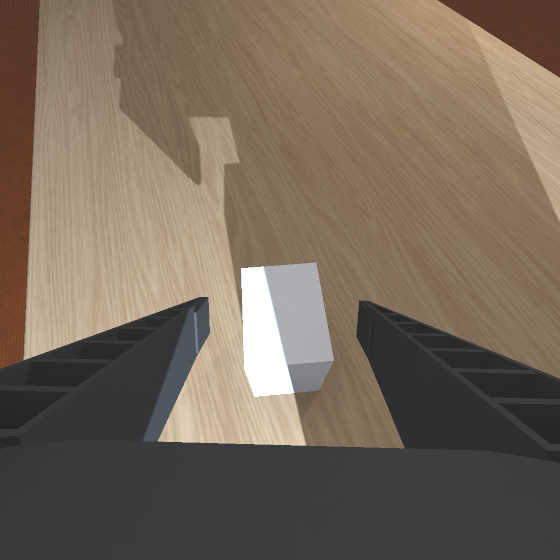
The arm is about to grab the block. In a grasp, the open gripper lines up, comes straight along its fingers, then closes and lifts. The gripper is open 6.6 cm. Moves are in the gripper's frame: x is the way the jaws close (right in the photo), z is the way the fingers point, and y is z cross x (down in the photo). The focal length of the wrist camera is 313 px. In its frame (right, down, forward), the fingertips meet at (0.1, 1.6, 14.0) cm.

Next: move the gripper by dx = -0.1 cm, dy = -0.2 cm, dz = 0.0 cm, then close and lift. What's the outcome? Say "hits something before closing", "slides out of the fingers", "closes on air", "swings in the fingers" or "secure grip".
closes on air

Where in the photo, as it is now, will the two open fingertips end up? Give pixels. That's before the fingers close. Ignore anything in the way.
(207, 311) and (356, 315)

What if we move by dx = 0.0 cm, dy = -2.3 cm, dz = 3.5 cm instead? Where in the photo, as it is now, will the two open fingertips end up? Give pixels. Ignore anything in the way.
(222, 251) and (346, 254)

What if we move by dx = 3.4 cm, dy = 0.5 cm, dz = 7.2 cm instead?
(284, 285) and (383, 287)

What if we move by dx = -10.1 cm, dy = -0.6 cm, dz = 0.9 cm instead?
(0, 291) and (139, 294)

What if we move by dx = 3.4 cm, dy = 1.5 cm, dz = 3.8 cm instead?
(285, 316) and (400, 319)
